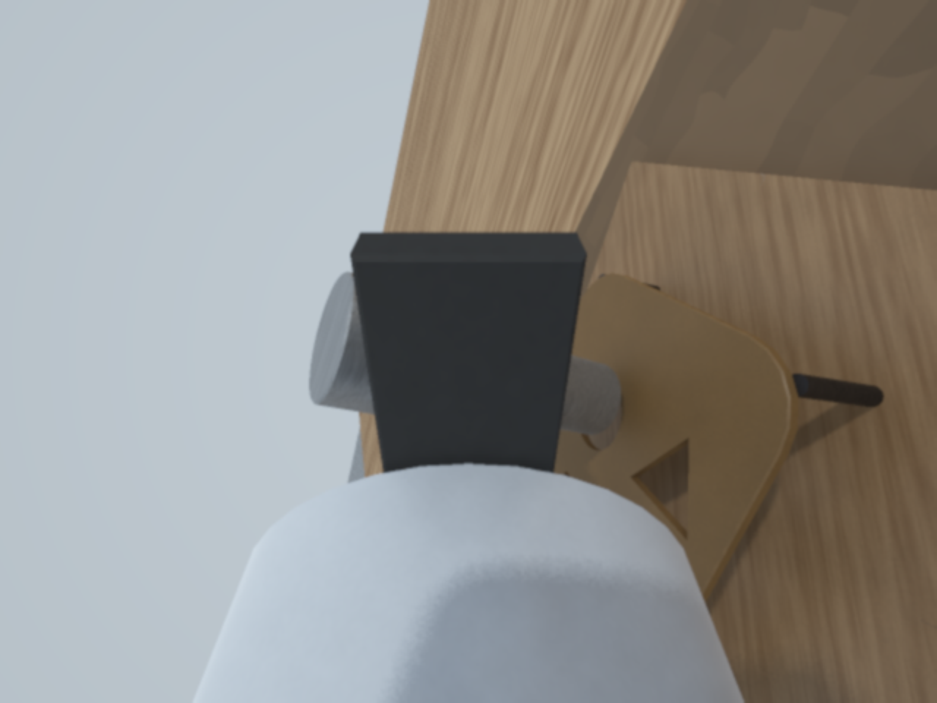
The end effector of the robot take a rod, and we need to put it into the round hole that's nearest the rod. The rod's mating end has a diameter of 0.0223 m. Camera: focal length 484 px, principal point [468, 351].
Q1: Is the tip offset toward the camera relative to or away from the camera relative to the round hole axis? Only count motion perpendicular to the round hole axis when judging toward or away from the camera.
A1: toward
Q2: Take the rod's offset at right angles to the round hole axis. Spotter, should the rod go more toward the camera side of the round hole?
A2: No
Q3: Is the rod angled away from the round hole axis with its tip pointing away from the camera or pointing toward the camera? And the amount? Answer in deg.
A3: away, 8°
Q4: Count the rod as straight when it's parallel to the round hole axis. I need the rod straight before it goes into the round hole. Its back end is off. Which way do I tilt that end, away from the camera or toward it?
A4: Away from the camera.
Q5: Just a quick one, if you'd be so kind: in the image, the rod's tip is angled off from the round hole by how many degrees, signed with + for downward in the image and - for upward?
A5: +5°
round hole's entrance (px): [598, 414]
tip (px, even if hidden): [598, 399]
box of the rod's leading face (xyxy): [577, 371, 620, 429]
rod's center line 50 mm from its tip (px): [458, 367]
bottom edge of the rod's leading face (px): [593, 428]
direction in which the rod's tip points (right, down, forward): [0.86, 0.22, 0.46]
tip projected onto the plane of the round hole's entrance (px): [611, 401]
